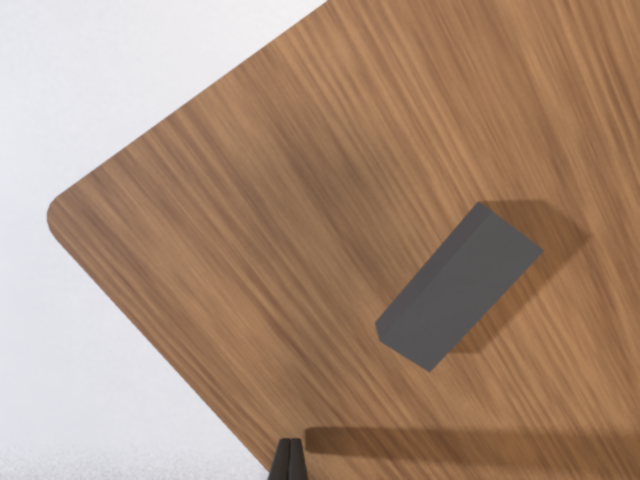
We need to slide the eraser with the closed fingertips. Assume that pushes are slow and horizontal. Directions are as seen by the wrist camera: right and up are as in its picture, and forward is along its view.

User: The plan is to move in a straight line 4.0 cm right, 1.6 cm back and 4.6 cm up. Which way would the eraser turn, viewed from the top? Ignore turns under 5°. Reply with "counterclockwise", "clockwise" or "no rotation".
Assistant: no rotation
